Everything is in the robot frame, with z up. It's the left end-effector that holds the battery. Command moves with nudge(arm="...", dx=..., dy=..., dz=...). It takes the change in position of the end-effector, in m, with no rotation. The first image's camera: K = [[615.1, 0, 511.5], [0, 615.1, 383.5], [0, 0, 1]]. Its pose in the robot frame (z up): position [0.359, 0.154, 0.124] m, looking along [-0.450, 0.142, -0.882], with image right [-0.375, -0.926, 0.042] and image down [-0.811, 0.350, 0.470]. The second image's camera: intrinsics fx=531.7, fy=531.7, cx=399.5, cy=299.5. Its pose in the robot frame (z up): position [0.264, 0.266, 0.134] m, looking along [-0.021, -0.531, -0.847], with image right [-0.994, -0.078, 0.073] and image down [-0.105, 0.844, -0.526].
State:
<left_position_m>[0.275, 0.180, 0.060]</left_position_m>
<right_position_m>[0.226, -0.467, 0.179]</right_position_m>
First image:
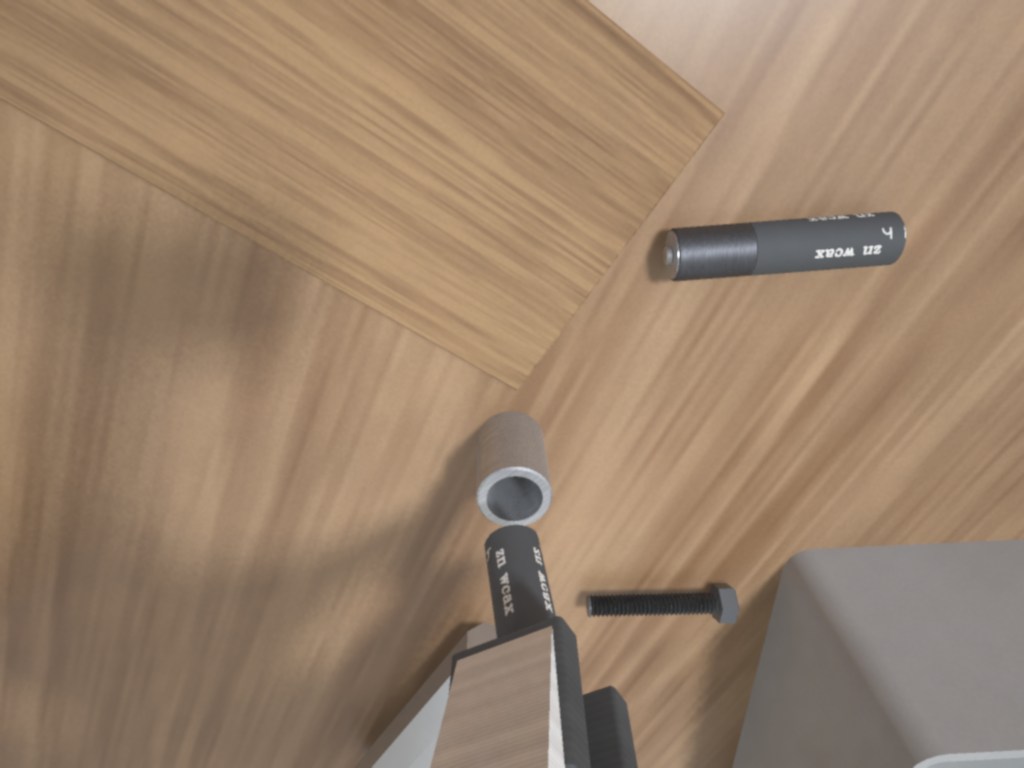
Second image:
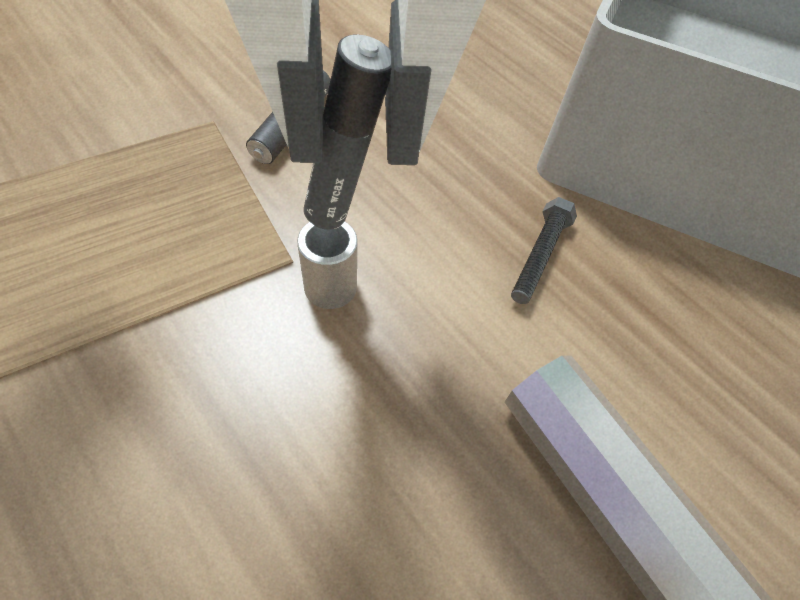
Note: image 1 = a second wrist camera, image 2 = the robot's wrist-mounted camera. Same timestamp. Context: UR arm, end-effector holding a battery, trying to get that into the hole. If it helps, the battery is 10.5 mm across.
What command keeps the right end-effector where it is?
nudge(arm="right", dx=0.000, dy=0.000, dz=0.000)
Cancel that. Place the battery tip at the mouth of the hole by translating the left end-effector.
nudge(arm="left", dx=0.000, dy=-0.001, dz=-0.012)
